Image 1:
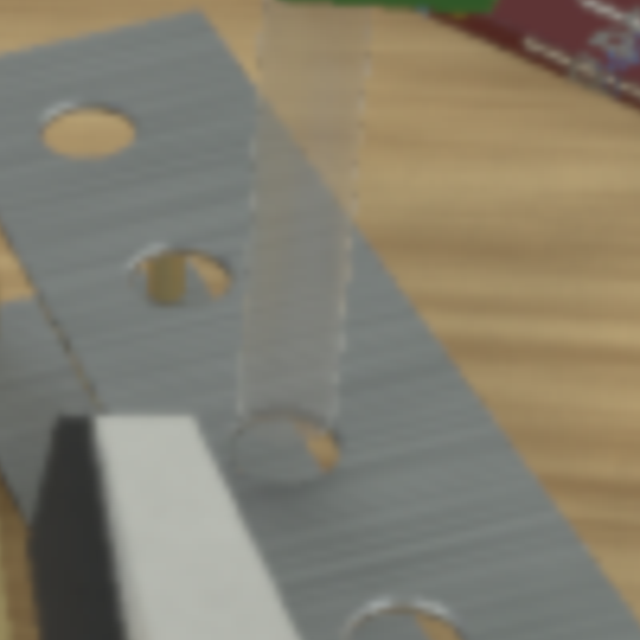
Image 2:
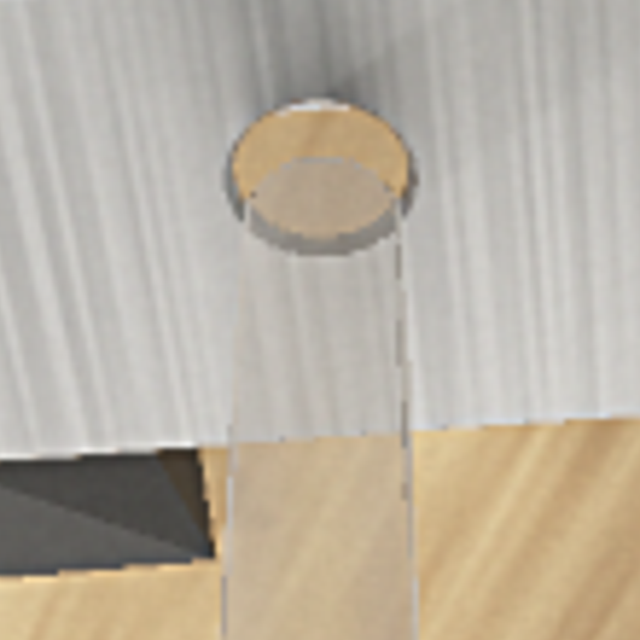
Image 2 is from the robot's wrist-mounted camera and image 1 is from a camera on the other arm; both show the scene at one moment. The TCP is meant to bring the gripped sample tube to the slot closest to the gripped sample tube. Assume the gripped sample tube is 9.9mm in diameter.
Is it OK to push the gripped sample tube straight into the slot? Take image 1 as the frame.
Yes. It's lined up and straight, so guide it straight in.
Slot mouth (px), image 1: (284, 443)
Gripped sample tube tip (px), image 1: (285, 417)
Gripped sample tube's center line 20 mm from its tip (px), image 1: (297, 267)
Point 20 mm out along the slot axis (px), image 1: (295, 296)
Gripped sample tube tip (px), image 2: (323, 214)
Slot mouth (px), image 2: (320, 180)
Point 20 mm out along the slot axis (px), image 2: (318, 387)
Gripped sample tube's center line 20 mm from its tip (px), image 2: (321, 431)
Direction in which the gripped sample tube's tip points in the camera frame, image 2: [0.04, -0.53, 0.85]
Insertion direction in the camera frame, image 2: [0.04, -0.53, 0.85]
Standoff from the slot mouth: 3.7 mm
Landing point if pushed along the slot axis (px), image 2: (323, 179)
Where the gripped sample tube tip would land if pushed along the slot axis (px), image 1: (283, 442)
